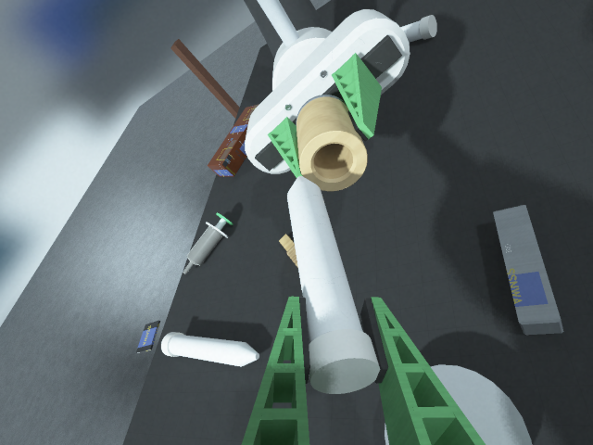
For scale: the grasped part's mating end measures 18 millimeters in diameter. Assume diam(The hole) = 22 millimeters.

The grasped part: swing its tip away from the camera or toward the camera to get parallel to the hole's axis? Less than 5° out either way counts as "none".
none
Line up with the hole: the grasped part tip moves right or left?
Right
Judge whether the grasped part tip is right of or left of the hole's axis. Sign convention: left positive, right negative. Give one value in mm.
19.3
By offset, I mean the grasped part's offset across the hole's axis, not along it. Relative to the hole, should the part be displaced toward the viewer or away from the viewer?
Toward the viewer
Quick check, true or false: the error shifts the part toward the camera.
False
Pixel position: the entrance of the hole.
x=333, y=163
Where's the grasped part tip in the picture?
x=300, y=179
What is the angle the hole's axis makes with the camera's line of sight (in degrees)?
30.0°
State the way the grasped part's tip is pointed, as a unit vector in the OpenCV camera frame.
[-0.11, -0.63, 0.77]
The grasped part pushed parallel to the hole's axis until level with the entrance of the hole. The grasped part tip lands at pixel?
x=300, y=177
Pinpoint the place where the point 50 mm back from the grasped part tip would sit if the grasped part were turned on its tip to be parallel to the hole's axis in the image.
x=305, y=239
